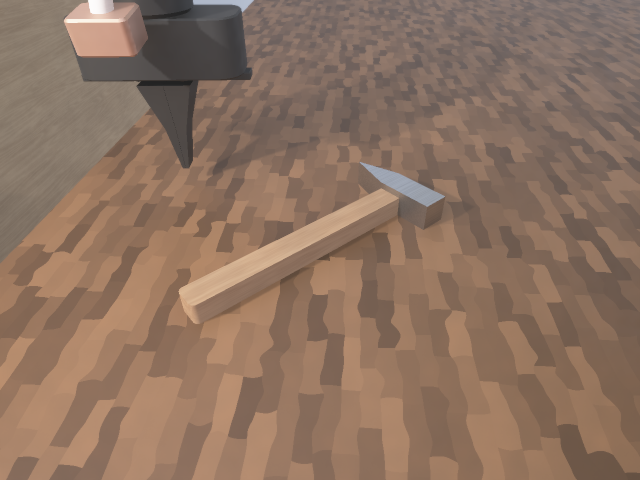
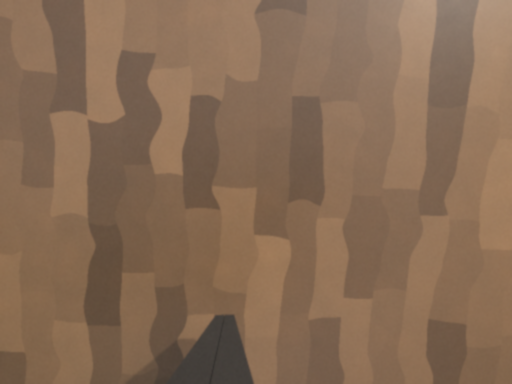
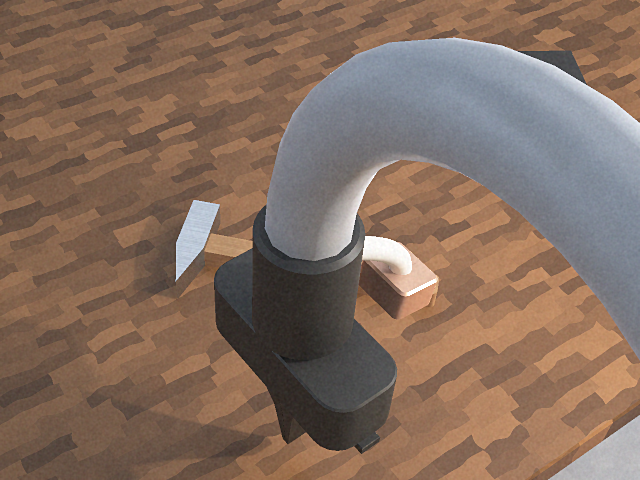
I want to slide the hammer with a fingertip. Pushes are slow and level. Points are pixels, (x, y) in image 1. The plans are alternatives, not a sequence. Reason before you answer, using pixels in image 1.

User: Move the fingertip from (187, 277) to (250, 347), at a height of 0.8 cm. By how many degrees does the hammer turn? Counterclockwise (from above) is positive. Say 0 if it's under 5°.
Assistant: Center of mass: (390, 201)
Looking along the push, its line passes 17.1 cm right of the center of mass.
Pushing on the right turns it counterclockwise.
Answer: 22

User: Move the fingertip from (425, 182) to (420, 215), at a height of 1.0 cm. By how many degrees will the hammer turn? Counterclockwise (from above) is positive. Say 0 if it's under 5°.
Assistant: Center of mass: (390, 201)
Looking along the push, its line passes 2.6 cm left of the center of mass.
Pushing on the left turns it clockwise.
Answer: -30

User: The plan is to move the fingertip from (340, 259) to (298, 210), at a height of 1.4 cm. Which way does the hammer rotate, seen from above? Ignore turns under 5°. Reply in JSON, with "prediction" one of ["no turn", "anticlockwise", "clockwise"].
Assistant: Center of mass: (390, 201)
Looking along the push, its line passes 7.6 cm left of the center of mass.
Pushing on the left turns it clockwise.
Answer: {"prediction": "clockwise"}

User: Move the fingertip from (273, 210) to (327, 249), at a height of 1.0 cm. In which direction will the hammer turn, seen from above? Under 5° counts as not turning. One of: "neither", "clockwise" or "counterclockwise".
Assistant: Center of mass: (390, 201)
Looking along the push, its line passes 8.0 cm right of the center of mass.
Pushing on the right turns it counterclockwise.
Answer: counterclockwise

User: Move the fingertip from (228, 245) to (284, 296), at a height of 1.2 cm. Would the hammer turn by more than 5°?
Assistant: Center of mass: (390, 201)
Looking along the push, its line passes 13.4 cm right of the center of mass.
Pushing on the right turns it counterclockwise.
Answer: Yes

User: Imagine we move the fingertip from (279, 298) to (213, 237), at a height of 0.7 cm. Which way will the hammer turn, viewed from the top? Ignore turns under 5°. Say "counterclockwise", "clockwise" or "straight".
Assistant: Center of mass: (390, 201)
Looking along the push, its line passes 13.5 cm left of the center of mass.
Pushing on the left turns it clockwise.
Answer: clockwise
